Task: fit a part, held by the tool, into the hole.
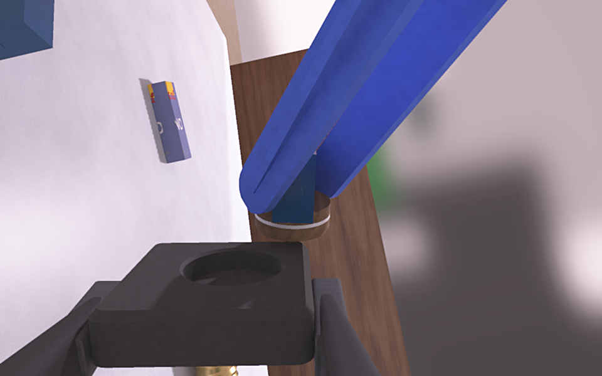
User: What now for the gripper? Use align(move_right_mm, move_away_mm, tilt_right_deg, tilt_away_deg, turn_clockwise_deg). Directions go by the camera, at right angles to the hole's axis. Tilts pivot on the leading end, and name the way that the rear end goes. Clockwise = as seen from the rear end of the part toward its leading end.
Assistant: align(-22.3, -26.4, -2, 8, 0)
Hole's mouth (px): (233, 264)
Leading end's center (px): (292, 226)
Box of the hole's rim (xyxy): [183, 248, 282, 284]
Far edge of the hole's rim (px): (236, 248)
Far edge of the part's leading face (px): (289, 212)
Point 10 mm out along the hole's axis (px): (232, 236)
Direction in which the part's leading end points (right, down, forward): [-0.04, 0.94, 0.33]
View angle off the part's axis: 66°
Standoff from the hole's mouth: 6 mm
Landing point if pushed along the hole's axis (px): (292, 239)
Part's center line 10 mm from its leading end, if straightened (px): (291, 202)
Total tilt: 8°
